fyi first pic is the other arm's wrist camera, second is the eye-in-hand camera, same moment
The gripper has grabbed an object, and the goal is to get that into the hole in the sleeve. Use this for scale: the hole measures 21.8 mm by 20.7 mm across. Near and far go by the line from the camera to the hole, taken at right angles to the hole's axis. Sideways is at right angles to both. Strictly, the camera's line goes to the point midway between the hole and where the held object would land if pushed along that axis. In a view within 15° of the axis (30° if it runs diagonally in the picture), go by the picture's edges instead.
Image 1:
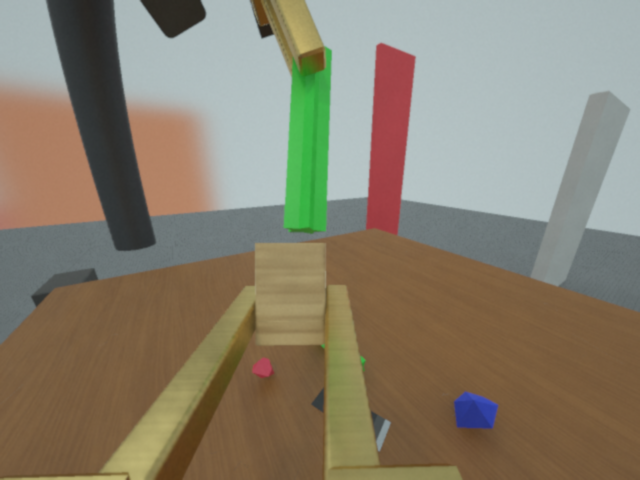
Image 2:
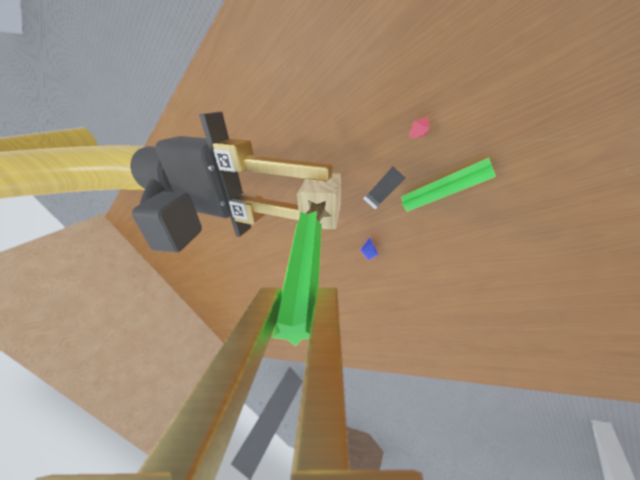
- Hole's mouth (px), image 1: (294, 242)
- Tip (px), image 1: (304, 230)
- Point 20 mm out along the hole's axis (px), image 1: (294, 200)
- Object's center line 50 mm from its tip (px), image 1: (308, 126)
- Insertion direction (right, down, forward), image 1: [0.00, 1.00, 0.01]
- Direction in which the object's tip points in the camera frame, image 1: [-0.03, 0.99, -0.11]
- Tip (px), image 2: (309, 220)
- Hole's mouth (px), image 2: (317, 211)
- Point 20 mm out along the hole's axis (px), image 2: (312, 225)
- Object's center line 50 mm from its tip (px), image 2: (302, 267)
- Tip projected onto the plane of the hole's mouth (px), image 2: (310, 217)
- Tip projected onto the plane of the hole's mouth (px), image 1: (304, 242)
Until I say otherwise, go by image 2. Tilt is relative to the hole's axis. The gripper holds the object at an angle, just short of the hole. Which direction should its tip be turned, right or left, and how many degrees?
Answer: Right, 7 degrees
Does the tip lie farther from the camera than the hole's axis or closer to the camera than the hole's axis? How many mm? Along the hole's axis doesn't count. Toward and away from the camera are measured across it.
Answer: Farther, 6.8 mm
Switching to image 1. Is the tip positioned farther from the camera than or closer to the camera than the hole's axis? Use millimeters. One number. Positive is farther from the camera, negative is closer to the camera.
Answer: -6.2
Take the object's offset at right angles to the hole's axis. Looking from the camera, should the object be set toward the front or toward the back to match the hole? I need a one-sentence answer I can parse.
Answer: It should be set toward the back.
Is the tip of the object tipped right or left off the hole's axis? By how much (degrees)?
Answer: Left, 3°
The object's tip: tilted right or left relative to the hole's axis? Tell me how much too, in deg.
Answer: Left, 3°
